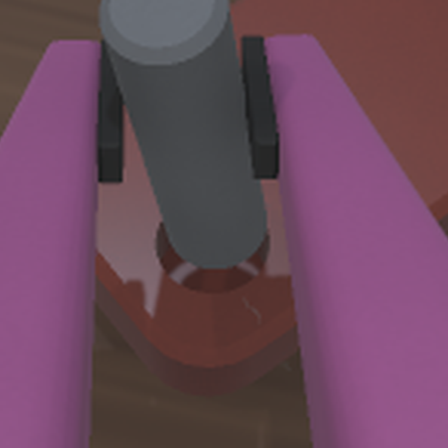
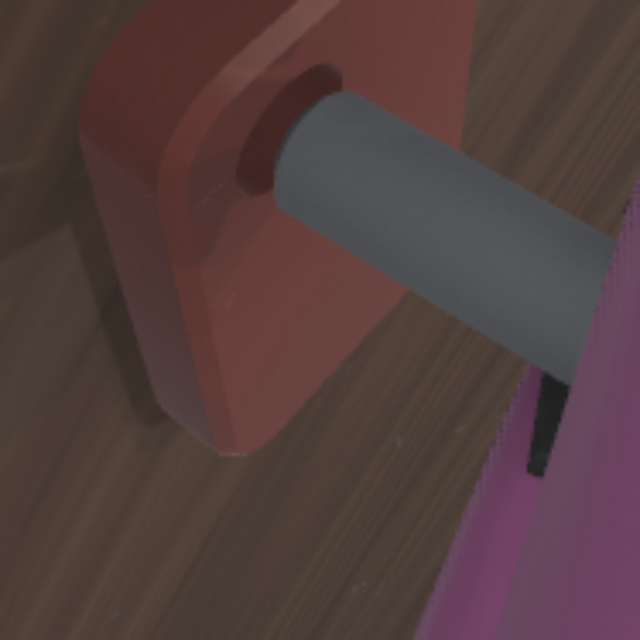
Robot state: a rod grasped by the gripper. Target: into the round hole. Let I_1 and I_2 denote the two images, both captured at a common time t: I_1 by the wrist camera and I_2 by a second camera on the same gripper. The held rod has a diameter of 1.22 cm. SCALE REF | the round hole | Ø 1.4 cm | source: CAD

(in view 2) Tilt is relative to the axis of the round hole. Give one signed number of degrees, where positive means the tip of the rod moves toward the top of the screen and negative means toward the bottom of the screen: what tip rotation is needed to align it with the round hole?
5

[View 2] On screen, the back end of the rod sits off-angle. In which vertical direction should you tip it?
Down

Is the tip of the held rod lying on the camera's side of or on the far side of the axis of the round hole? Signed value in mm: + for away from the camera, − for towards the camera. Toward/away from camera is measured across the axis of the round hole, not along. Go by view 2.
1.2

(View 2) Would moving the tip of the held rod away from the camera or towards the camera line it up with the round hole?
towards

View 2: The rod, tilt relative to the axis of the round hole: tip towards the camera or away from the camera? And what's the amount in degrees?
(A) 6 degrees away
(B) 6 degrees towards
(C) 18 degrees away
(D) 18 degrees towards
A

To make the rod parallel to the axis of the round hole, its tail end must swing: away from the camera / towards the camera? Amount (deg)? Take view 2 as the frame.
away, 6 degrees

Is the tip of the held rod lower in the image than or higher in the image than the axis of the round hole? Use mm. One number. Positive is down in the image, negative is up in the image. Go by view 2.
0.1
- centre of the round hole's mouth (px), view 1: (212, 242)
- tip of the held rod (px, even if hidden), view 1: (218, 227)
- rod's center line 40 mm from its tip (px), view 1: (174, 53)
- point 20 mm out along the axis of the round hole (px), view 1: (215, 157)
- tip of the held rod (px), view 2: (309, 146)
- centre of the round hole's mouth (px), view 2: (289, 130)
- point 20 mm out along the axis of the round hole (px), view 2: (466, 258)
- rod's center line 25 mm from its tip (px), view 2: (540, 282)
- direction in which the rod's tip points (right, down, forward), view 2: [-0.84, -0.49, 0.22]
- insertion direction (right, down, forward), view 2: [-0.81, -0.57, 0.11]
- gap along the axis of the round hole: 2.0 mm
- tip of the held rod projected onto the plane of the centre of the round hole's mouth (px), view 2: (293, 134)
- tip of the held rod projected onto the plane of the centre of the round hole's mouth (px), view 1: (217, 235)

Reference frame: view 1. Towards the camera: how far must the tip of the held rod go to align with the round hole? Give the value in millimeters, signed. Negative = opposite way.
1.0

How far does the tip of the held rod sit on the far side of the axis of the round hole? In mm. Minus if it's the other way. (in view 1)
1.0
